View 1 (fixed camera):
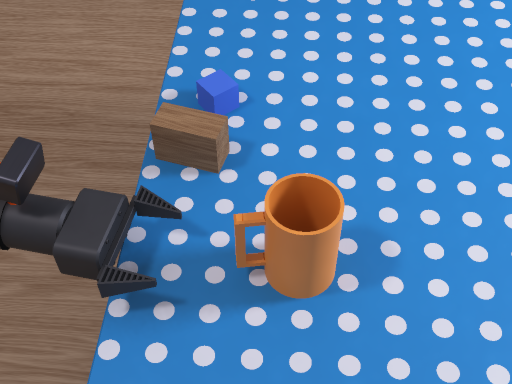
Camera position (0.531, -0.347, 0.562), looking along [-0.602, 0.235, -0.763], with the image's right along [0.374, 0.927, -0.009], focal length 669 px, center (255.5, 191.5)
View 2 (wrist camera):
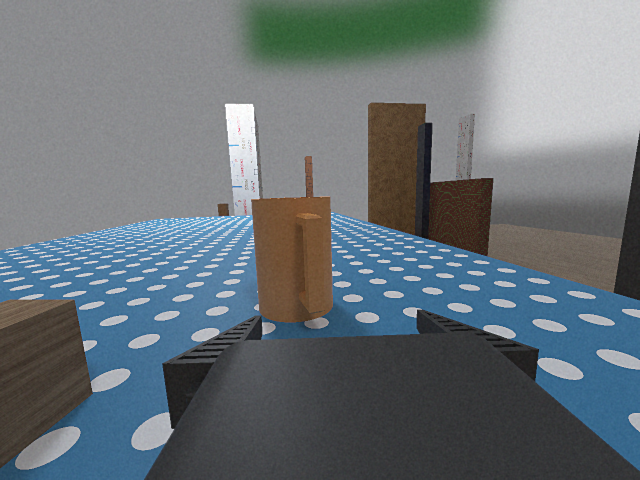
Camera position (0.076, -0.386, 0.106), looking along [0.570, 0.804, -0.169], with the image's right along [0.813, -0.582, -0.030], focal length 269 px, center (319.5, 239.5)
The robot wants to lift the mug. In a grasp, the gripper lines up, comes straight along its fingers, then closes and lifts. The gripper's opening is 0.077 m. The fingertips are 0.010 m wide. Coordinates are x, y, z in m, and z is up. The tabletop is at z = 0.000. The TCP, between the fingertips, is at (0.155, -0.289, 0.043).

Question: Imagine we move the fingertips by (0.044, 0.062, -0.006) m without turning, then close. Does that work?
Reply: Yes
